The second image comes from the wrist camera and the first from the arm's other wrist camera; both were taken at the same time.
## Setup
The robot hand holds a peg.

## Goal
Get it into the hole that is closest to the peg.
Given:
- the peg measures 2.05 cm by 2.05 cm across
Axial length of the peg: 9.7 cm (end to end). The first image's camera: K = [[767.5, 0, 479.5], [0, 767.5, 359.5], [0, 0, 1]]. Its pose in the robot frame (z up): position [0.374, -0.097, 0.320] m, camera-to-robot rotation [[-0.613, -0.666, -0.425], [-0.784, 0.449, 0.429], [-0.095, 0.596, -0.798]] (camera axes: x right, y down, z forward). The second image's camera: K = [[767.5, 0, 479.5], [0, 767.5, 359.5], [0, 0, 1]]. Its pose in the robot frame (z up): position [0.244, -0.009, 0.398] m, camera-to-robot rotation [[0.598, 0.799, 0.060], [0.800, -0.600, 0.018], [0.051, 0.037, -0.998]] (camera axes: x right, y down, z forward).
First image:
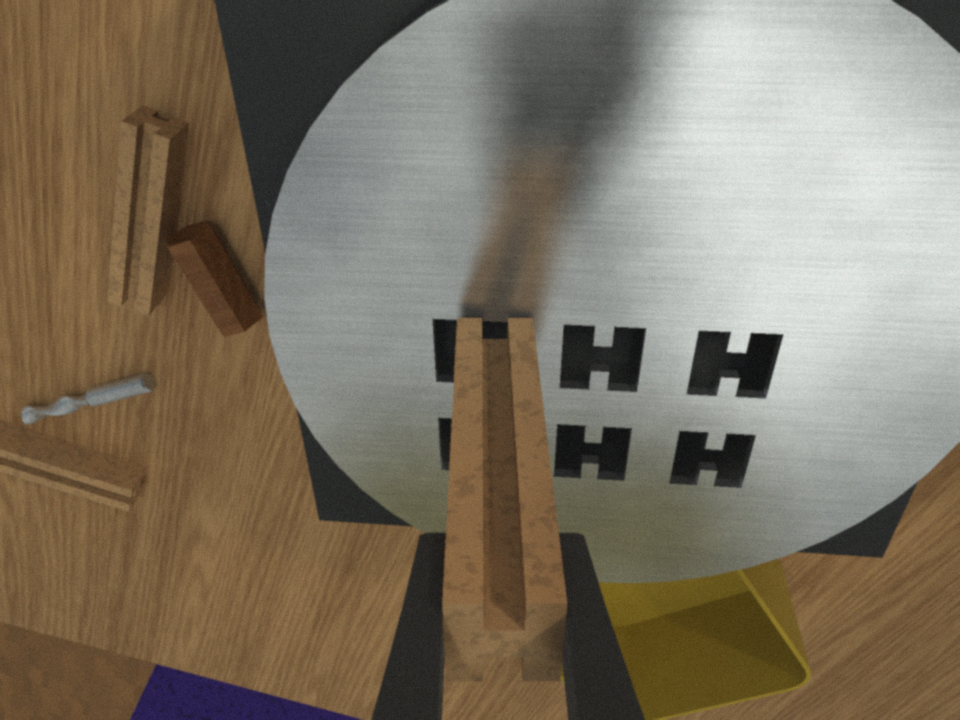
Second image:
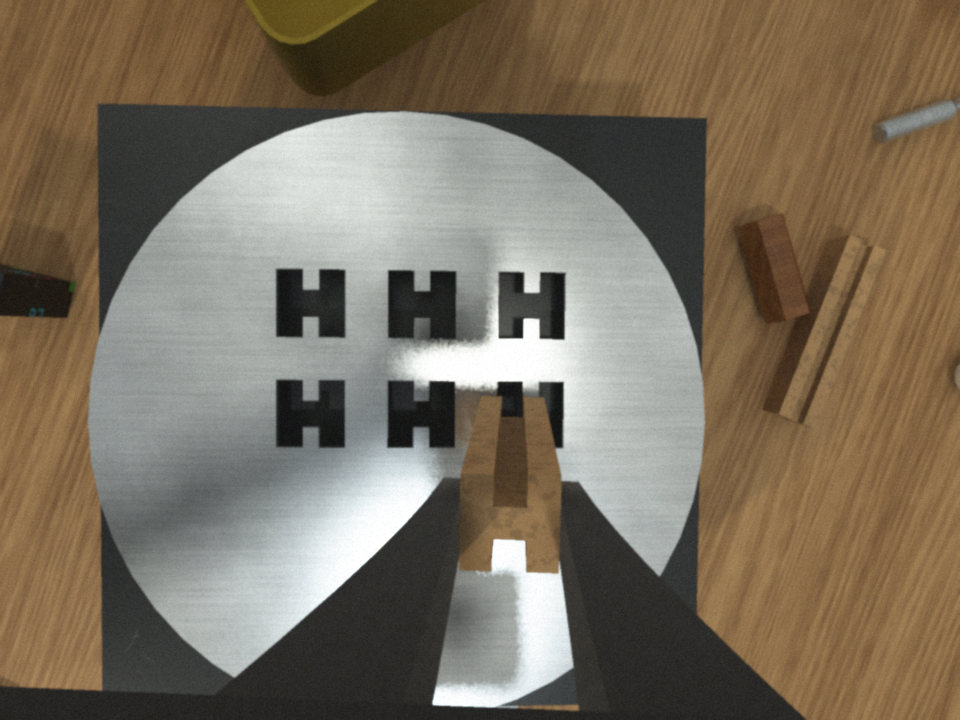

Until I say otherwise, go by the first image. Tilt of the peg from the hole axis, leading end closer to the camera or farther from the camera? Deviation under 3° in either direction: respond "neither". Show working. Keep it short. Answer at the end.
If it were straight, the peg would be seen about 36° from end-on
It's seen about 31° from end-on
Its rear end leans 36 - 31 = 5° closer to the camera, so its leading end points farther from the camera
=> Farther
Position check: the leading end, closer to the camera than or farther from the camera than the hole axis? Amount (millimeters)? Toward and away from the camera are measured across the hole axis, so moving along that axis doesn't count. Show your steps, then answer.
Leading end at x=494, y=350, hole at x=473, y=353
Gap along the axis ≈ 3.3 mm
Pushed straight in, it lands at x=495, y=343
Its miss has a component of 13.3 px closer to the camera
Scale that way ≈ 2.85 px/mm
Offset = 13.3 / 2.85 = 4.7 mm
=> Closer, 4.7 mm
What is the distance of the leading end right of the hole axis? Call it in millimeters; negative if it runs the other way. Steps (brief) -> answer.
Leading end at x=494, y=350, hole at x=473, y=353
Gap along the axis ≈ 3.3 mm
Pushed straight in, it lands at x=495, y=343
Its miss has a component of 20.7 px right
Scale that way ≈ 3.53 px/mm
Offset = 20.7 / 3.53 = 5.9 mm
=> 5.9
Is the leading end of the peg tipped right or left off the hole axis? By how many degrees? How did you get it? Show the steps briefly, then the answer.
Leading end at x=494, y=350
50 mm back along its center line: x=498, y=466
If it were straight, that would be at x=477, y=479
The difference has a component of 18.7 px right
At about 4.45 px/mm, that's 18.7 / 4.45 = 4.2 mm
Its rear end leans asin(4.2 / 50) = 5° that way, so its leading end points left
=> Left, 5°
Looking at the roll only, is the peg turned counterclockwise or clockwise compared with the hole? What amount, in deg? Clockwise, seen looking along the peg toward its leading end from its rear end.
0°
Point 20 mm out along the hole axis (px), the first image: x=465, y=397
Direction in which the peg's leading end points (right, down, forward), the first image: [0.00, -0.53, 0.85]
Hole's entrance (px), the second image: x=530, y=414
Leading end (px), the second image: x=512, y=427
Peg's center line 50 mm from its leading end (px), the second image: x=511, y=465
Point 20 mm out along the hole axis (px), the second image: x=538, y=421
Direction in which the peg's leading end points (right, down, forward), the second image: [0.05, -0.12, 0.99]
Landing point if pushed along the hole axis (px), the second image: x=511, y=426
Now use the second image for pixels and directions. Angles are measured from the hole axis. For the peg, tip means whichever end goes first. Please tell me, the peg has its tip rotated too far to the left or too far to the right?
Too far to the right.
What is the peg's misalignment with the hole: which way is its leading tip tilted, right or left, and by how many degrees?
Right, 6 degrees
